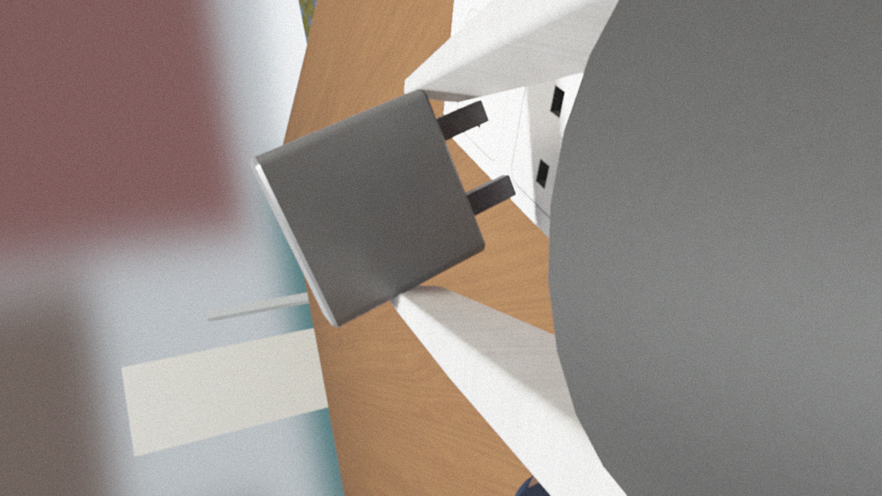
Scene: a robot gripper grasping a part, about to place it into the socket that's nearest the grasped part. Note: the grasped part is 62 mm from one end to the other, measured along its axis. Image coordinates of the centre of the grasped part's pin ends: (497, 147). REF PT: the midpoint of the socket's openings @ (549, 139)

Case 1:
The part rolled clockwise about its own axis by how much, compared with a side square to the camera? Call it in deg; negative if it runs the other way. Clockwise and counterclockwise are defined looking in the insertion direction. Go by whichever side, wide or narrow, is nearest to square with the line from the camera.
+9

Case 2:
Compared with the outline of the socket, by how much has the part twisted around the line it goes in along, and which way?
Anticlockwise, 28°.

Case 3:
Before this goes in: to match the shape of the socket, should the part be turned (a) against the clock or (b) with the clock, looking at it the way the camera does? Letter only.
b

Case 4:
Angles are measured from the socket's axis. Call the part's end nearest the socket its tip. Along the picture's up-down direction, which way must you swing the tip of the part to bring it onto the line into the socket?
Downward

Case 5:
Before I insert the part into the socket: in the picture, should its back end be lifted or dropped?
Lifted

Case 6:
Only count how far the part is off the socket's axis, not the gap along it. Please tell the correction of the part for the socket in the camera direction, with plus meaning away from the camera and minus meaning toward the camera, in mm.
-4.3 mm
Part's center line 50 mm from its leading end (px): (335, 224)
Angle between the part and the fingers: 90 degrees
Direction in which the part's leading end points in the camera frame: [0.85, -0.44, 0.29]
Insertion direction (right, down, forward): [0.92, -0.15, 0.36]
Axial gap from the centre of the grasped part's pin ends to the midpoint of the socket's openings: 0.0146 m
